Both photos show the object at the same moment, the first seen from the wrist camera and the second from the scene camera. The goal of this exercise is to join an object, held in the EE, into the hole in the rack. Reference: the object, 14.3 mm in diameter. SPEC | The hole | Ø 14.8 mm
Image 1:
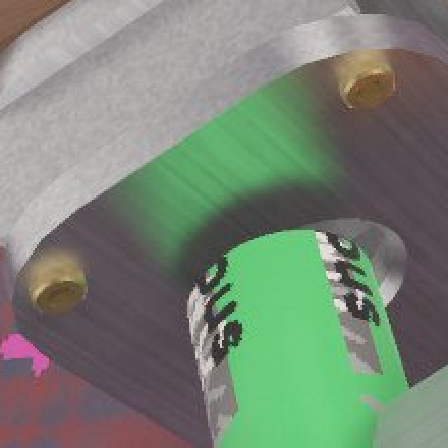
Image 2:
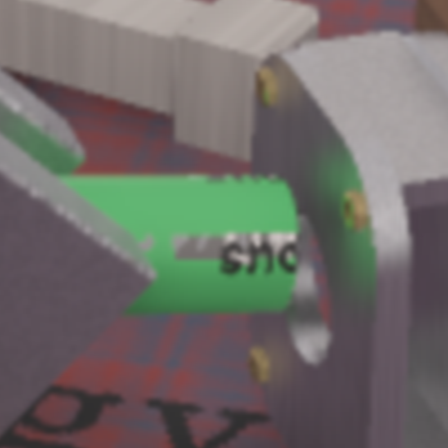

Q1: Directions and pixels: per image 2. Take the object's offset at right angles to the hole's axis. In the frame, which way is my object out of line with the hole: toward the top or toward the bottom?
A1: top
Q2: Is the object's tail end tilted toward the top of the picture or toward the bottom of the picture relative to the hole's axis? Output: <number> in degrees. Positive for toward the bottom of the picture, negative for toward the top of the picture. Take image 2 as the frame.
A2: -7.4
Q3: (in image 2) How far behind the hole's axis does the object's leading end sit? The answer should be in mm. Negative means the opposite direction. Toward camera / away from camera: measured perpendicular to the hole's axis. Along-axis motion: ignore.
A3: -3
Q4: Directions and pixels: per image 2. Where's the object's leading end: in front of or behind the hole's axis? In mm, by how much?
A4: in front, 3 mm
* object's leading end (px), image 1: x=281, y=293
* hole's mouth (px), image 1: x=308, y=291
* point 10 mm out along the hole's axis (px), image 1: x=348, y=393
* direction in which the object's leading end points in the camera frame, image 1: [-0.30, -0.58, 0.76]
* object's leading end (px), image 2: x=279, y=243
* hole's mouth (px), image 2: x=302, y=285
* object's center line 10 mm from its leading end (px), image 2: x=187, y=244
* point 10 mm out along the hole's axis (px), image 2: x=212, y=299
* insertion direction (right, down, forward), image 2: [0.95, -0.14, 0.28]
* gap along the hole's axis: 3 mm
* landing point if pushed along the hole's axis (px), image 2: x=303, y=239
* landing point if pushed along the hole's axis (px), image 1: x=270, y=266
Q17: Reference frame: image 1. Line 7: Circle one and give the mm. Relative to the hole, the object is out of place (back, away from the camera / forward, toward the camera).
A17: Forward, toward the camera, 5 mm
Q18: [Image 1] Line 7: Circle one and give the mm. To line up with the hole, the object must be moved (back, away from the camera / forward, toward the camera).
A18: Back, away from the camera, 5 mm
